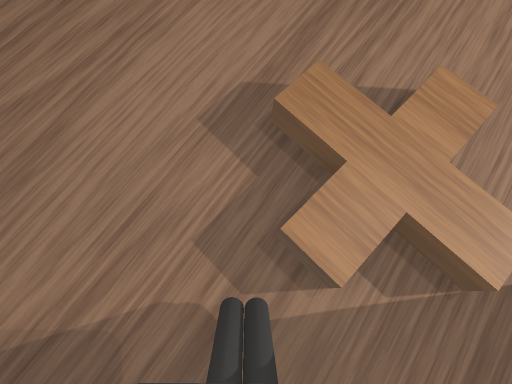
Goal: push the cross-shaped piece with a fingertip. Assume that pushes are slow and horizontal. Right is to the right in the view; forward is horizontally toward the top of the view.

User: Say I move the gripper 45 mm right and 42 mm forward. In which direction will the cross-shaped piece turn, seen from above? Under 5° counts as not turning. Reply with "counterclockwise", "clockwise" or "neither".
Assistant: neither

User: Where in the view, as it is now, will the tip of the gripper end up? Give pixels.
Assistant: (367, 198)

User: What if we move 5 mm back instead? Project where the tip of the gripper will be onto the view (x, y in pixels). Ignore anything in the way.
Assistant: (244, 339)

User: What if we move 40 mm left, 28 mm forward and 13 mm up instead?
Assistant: (112, 224)
